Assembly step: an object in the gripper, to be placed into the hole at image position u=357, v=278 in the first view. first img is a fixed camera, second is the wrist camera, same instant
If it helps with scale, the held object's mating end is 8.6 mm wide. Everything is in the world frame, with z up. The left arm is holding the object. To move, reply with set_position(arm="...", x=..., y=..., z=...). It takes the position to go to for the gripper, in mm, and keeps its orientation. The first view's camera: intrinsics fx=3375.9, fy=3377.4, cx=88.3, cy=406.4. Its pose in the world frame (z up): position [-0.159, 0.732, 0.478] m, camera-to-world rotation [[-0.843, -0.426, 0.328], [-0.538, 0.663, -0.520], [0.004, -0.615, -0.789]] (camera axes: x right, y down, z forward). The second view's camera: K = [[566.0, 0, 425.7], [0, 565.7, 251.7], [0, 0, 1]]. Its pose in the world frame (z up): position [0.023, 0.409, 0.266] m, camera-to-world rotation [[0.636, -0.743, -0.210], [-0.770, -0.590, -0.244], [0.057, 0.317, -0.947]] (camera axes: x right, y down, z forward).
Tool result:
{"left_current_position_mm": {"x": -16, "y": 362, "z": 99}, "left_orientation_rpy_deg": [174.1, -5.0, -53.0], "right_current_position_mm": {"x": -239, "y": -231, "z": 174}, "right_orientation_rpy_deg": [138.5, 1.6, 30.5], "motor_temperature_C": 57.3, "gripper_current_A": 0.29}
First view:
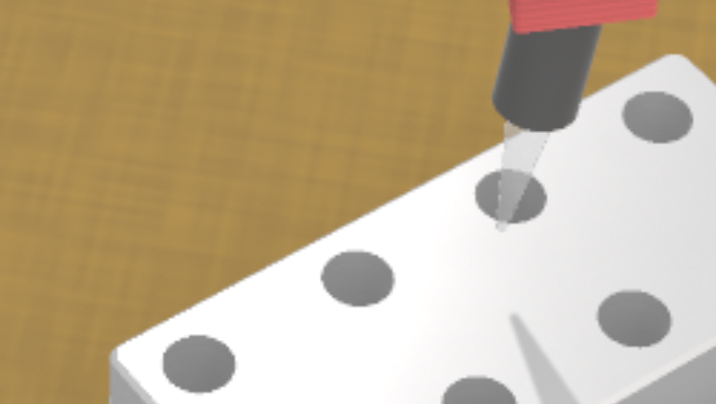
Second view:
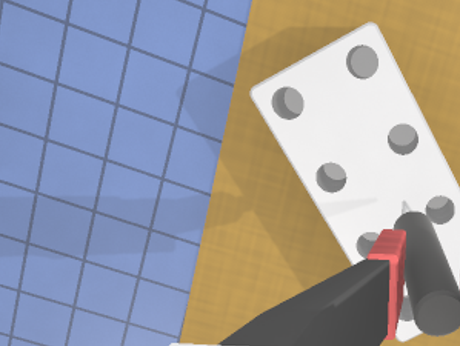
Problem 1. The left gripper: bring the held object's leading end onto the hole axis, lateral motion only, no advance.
set_position(arm="left", x=3, y=377, z=99)
